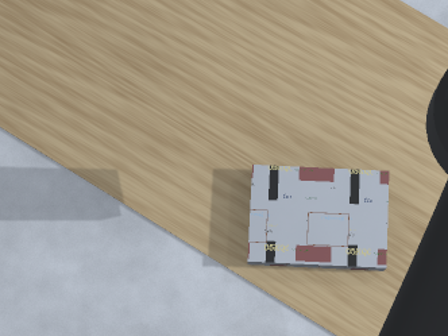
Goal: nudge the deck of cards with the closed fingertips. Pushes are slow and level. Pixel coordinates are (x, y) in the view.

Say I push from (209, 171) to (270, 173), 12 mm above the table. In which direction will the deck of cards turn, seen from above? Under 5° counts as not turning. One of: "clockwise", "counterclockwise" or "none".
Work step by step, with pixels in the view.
In the view, it goes mostly right.
The center of mass is at (318, 217).
The push's line passes above the center of mass.
Pushing right, above the center of mass, turns it clockwise.
Answer: clockwise
